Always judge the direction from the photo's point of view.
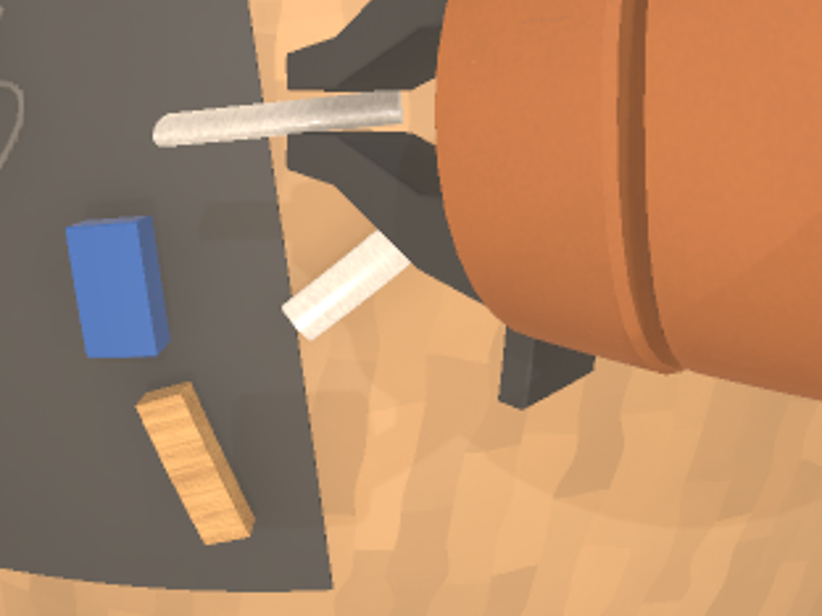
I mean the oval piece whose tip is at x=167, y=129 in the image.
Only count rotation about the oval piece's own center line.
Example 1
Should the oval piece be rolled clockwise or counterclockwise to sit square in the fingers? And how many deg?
12° clockwise
